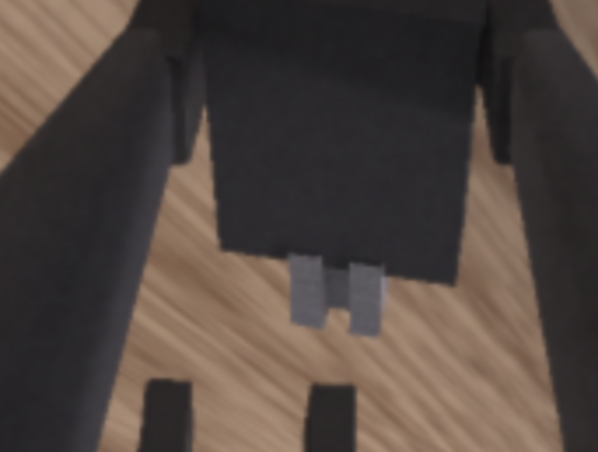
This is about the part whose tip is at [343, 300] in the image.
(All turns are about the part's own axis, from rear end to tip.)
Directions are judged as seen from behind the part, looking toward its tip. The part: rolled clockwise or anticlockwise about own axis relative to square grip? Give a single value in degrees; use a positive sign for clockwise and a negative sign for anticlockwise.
10
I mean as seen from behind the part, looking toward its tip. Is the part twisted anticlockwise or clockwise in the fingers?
clockwise
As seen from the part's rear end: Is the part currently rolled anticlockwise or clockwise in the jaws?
clockwise
